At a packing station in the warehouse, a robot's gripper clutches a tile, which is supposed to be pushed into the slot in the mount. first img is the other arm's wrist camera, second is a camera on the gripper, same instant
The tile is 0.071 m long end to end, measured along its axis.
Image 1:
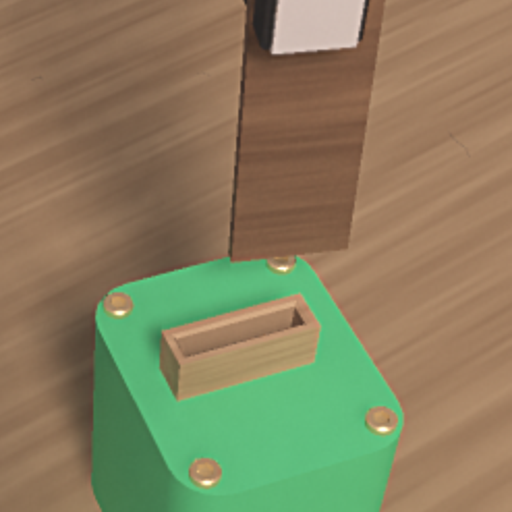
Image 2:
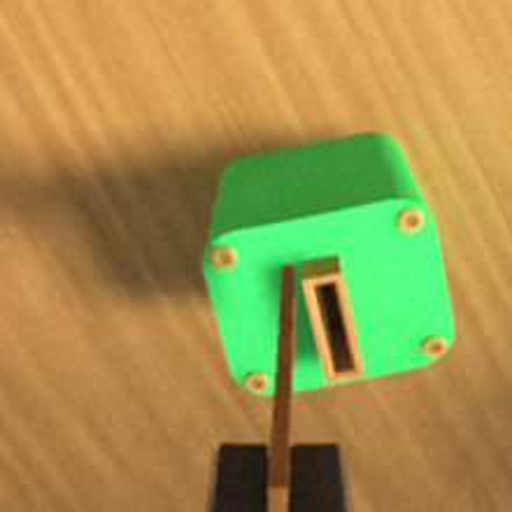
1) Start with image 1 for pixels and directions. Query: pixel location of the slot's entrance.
(241, 328)
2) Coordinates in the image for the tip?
(287, 252)
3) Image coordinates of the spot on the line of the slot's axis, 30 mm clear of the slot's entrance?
(256, 212)
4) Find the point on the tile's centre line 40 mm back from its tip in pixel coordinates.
(307, 80)
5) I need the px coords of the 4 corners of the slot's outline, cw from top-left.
(176, 336), (294, 303), (305, 321), (186, 354)
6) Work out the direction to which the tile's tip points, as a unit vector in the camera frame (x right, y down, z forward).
[0.04, 0.68, 0.73]
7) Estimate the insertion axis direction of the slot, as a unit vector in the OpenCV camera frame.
[0.01, 0.66, 0.75]
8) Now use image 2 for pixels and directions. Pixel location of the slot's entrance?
(333, 330)
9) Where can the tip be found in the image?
(288, 309)
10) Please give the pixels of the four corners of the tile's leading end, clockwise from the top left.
(282, 263), (294, 263), (294, 352), (282, 352)
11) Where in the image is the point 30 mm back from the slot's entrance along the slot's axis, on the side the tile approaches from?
(342, 403)
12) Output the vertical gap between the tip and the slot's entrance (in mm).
8.5 mm
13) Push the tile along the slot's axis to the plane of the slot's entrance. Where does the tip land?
(288, 291)
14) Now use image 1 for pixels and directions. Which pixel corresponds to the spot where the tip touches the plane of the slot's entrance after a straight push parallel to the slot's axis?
(282, 283)
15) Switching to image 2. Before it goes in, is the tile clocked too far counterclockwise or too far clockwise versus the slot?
clockwise
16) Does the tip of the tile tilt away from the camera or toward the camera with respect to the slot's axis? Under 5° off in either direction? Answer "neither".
neither
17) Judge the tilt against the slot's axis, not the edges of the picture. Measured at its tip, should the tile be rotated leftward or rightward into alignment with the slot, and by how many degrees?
Leftward, 1.9°
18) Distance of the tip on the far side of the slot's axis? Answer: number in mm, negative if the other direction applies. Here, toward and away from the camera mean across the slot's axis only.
-11.0
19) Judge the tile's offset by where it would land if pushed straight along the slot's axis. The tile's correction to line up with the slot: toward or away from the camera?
Away
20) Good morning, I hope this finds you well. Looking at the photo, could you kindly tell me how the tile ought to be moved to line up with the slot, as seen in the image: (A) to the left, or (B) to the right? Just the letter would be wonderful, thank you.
B
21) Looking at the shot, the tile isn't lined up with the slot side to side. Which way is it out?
Left
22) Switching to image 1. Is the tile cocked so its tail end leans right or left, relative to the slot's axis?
left
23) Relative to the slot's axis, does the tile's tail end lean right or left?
left
